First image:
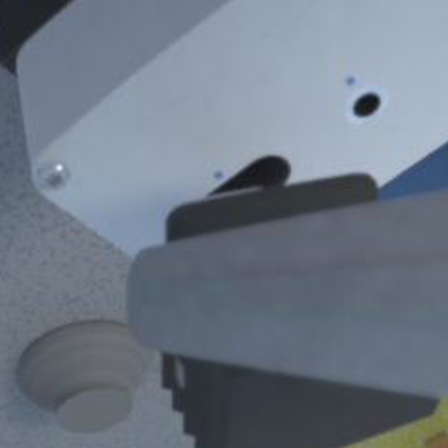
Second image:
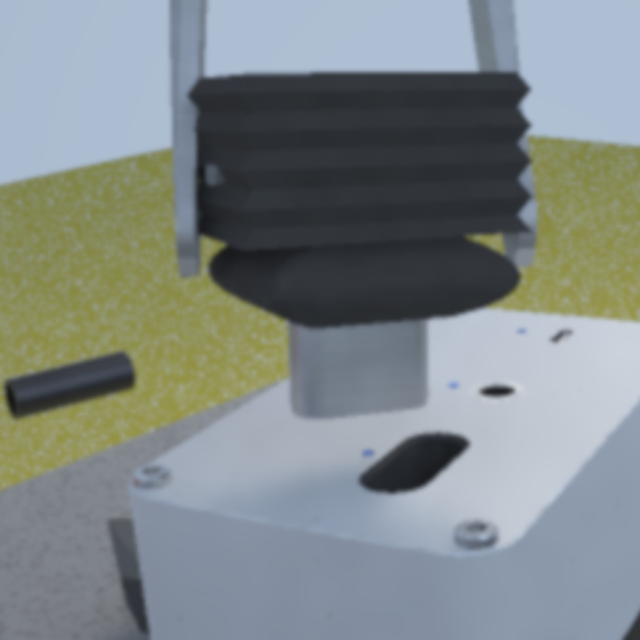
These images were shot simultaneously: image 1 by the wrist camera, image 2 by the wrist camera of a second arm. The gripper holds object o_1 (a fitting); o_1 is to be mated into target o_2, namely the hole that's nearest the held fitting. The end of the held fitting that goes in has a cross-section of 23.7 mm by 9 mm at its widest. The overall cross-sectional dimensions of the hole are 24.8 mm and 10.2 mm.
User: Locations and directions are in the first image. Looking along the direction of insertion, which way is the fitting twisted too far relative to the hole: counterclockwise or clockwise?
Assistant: clockwise
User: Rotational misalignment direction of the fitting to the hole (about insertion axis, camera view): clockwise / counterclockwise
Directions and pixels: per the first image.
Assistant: clockwise
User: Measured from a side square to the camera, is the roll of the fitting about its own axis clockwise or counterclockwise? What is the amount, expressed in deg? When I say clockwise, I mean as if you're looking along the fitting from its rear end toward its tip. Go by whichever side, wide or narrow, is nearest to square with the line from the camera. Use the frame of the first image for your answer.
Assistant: 29.9° clockwise
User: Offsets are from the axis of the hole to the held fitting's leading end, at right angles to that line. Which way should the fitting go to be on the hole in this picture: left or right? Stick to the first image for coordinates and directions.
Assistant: right
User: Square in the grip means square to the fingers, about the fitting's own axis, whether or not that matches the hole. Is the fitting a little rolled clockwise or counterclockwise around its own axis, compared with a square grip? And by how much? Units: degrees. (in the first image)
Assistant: 17.9° counterclockwise
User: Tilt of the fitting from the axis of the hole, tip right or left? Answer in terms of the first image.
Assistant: left
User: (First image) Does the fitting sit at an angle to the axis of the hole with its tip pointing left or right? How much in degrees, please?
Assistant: 7.0° left
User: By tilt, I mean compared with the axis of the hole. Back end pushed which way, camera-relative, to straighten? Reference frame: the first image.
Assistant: Away from the camera.
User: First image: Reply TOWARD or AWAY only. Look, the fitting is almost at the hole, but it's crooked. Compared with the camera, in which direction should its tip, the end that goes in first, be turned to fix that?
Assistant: TOWARD
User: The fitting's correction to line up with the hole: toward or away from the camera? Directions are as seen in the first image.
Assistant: Away
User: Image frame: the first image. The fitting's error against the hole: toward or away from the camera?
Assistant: Toward
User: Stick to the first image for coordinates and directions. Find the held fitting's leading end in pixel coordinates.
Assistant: (223, 210)
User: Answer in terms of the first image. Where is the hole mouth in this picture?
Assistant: (239, 194)
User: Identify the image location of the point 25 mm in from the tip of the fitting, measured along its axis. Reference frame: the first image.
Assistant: (274, 285)
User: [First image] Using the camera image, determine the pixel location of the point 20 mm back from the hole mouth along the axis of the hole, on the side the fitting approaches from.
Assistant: (269, 257)
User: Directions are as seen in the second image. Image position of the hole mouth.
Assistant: (415, 461)
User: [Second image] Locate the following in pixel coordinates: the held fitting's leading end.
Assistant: (360, 409)
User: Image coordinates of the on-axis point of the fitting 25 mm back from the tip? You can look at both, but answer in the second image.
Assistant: (357, 256)
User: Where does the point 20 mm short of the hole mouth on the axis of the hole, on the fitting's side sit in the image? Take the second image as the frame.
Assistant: (409, 346)
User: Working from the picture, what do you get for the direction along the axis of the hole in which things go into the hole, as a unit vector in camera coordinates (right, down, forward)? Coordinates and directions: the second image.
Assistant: [0.03, 0.97, 0.24]
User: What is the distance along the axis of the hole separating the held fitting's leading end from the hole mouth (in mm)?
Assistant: 9
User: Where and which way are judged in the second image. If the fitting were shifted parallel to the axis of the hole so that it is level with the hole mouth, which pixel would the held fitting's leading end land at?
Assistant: (364, 460)
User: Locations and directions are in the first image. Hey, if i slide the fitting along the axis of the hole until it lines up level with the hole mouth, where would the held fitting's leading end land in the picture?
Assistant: (210, 182)
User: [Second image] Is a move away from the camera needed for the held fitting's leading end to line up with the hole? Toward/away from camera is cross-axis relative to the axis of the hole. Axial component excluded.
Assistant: no
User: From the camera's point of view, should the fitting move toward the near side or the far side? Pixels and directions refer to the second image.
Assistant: Toward the near side.
